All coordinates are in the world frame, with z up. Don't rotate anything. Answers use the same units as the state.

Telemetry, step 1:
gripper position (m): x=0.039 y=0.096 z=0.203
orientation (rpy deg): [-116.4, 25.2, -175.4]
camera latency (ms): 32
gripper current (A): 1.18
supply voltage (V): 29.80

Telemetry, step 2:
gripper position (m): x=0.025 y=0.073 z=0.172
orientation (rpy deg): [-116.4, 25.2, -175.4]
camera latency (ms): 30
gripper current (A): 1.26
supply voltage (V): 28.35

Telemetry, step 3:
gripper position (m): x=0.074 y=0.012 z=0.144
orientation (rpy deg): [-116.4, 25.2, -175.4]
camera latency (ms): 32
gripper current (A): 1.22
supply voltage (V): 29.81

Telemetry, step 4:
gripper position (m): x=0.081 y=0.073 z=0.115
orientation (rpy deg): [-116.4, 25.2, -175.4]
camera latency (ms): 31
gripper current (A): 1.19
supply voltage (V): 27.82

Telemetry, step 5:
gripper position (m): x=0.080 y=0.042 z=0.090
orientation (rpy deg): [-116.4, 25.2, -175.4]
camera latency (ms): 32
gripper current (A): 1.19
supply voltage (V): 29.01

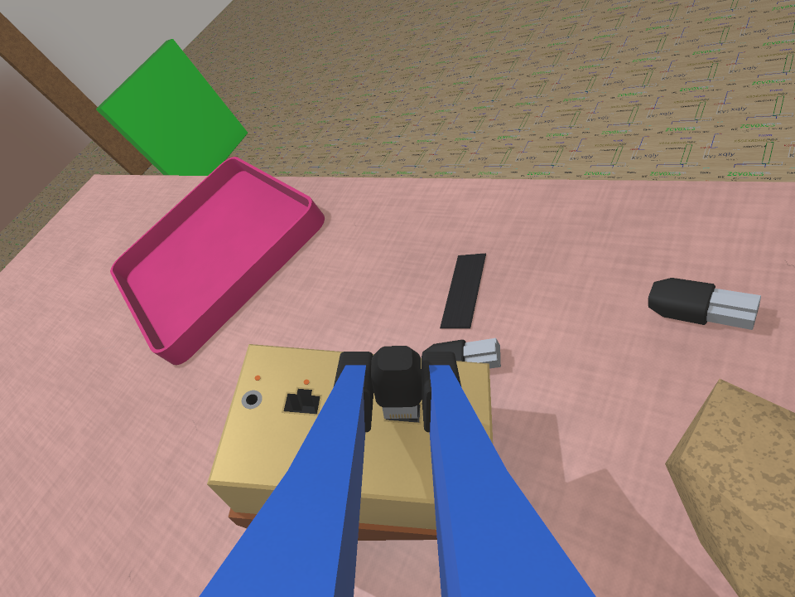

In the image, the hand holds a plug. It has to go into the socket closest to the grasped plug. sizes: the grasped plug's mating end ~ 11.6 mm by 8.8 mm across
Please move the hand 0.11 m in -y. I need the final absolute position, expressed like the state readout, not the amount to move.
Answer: x=0.080 y=-0.068 z=0.090

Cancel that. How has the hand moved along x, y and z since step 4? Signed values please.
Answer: x=-0.001 y=-0.031 z=-0.025

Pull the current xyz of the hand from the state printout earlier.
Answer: x=0.080 y=0.042 z=0.090
